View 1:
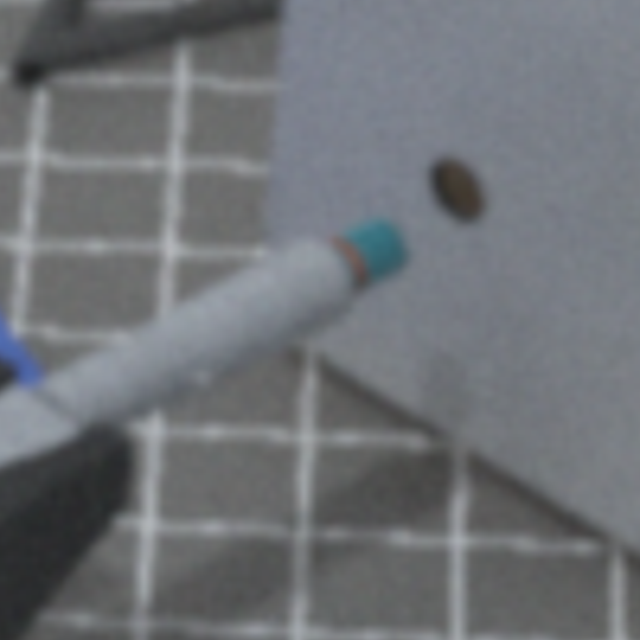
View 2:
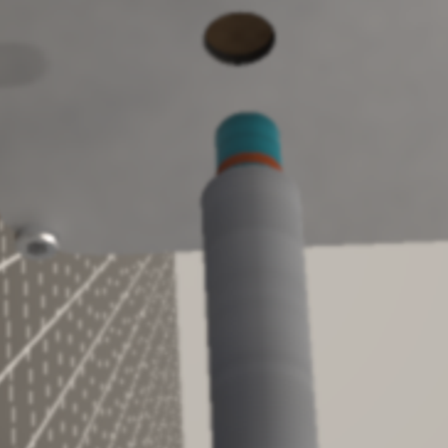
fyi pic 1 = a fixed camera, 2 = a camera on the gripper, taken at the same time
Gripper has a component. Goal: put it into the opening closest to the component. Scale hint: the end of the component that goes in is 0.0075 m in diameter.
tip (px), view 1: (387, 244)
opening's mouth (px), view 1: (457, 190)
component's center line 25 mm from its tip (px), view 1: (226, 329)
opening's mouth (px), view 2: (239, 39)
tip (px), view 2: (246, 133)
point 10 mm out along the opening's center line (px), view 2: (242, 98)
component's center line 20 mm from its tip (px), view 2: (254, 268)
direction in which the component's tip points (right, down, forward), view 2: [0.01, -0.75, 0.66]
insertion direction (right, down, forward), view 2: [0.00, -0.79, 0.62]
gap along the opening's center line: 13.9 mm
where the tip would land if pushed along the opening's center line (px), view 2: (242, 50)
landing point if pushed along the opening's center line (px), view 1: (469, 195)
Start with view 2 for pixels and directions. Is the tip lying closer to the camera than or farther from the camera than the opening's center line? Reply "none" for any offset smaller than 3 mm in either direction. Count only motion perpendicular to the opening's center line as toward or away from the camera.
none
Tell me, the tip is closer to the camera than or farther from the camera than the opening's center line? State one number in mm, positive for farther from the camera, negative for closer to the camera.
1.9
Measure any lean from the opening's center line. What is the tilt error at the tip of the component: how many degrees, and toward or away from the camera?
3° away from the camera
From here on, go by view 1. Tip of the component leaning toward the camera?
Yes
